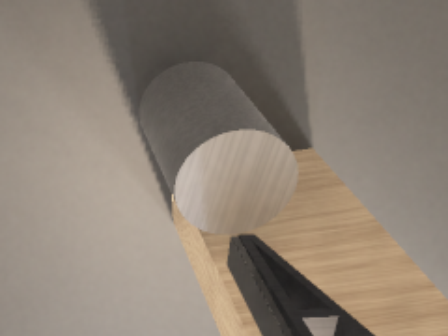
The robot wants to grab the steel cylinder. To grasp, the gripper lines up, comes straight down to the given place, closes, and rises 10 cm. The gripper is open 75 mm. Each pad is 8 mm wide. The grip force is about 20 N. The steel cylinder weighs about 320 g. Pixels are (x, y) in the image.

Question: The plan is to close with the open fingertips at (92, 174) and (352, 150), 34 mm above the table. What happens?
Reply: It's held firmly, and lifts cleanly.
